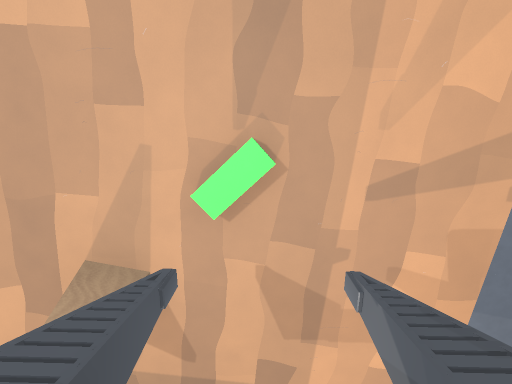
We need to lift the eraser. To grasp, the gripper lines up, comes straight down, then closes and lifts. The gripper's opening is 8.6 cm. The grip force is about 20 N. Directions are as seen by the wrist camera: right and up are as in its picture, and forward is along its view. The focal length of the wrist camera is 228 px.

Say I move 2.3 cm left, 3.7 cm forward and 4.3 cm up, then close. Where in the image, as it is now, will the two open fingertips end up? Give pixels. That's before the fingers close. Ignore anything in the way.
(161, 194) and (288, 195)

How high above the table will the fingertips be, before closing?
1.6 cm

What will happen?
The fingers miss it, and close on air.
